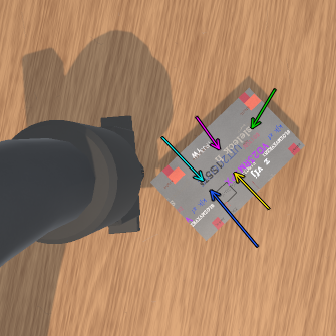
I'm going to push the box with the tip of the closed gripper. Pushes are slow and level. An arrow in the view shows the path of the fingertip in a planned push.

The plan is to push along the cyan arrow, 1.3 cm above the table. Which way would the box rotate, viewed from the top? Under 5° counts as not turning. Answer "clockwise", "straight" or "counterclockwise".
counterclockwise
